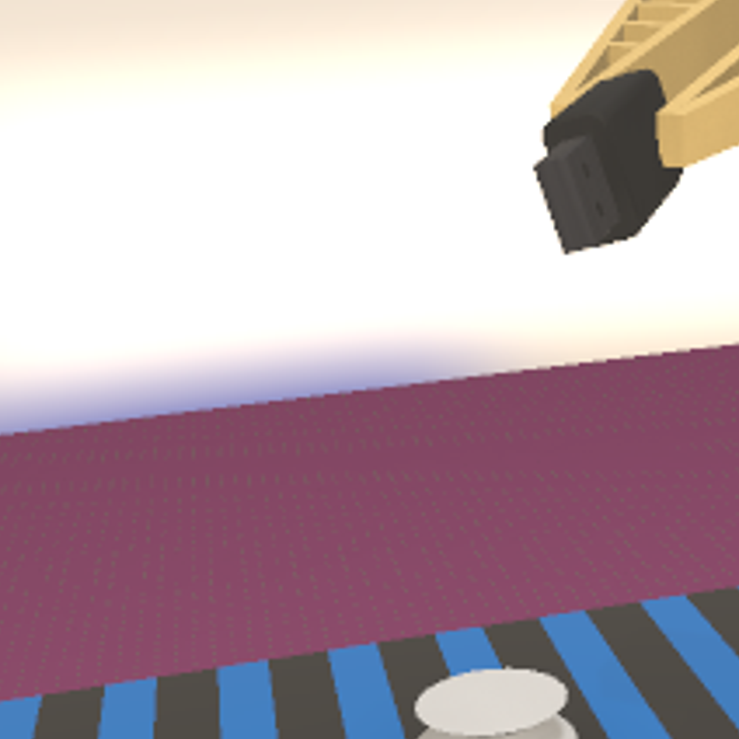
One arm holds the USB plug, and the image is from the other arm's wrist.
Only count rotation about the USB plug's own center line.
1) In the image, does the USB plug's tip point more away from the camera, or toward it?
toward

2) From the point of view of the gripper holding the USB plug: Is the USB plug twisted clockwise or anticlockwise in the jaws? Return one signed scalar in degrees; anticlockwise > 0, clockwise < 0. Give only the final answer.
-18

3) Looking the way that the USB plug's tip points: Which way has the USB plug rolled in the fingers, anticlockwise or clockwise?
clockwise

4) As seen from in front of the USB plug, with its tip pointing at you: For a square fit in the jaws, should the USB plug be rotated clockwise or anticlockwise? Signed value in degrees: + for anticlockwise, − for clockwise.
-18
